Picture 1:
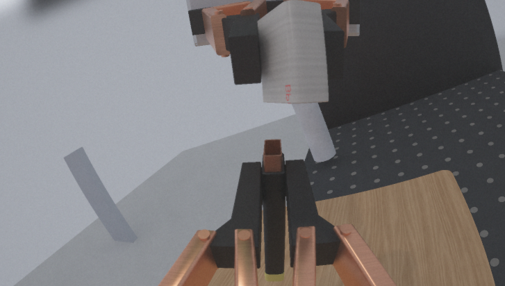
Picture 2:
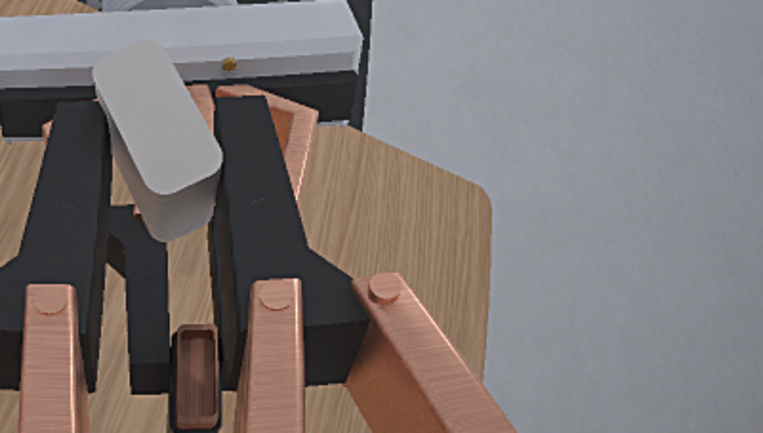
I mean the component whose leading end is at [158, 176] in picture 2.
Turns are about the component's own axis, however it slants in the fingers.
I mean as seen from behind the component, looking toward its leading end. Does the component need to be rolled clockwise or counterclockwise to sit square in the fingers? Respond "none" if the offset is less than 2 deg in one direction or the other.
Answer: clockwise
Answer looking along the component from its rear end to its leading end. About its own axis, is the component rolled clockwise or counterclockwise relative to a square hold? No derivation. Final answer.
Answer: counterclockwise
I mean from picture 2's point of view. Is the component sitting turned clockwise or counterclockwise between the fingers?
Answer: counterclockwise
